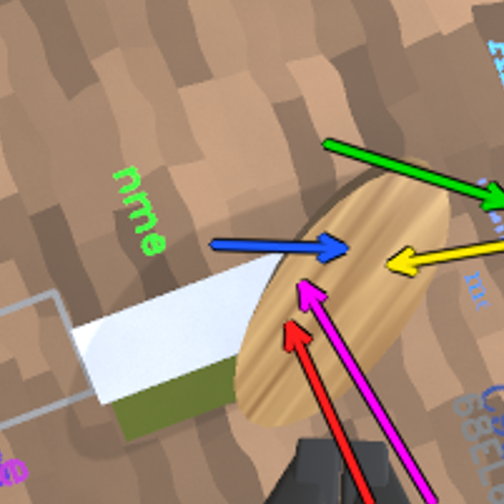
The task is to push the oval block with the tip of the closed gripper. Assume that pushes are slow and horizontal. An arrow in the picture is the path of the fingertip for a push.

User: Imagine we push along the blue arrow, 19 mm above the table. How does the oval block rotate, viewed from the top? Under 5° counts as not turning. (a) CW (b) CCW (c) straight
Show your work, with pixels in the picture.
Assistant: The push goes from (214, 244) to (342, 248).
In the picture, it goes mostly right.
The center of mass is at (342, 284). Projected to the push's height, it's at (342, 289).
The push's line passes above the center of mass.
Pushing right, above the center of mass, turns it clockwise.
Answer: a
